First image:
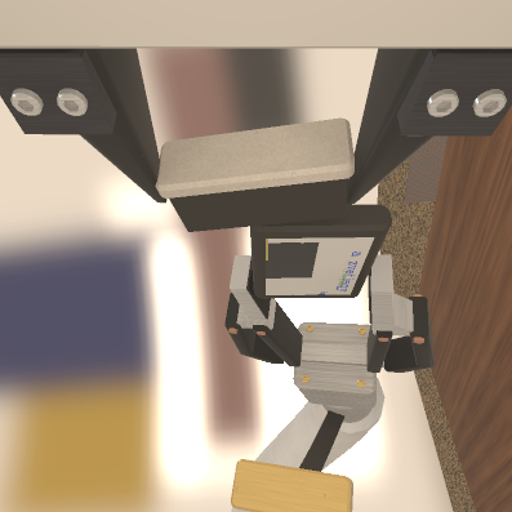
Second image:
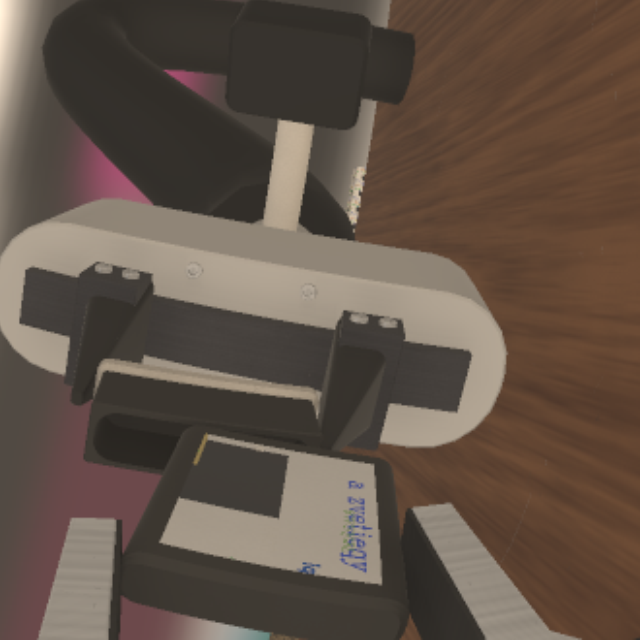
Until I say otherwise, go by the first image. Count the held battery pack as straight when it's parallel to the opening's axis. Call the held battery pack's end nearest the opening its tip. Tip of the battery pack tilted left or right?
Right

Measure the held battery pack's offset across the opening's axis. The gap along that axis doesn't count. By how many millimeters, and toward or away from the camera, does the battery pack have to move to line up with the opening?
4.2 mm away from the camera.

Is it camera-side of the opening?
Yes.

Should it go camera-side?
No.

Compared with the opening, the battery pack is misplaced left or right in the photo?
Right

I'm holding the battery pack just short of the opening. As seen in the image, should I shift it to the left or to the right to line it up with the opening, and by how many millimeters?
To the left, 16.8 mm
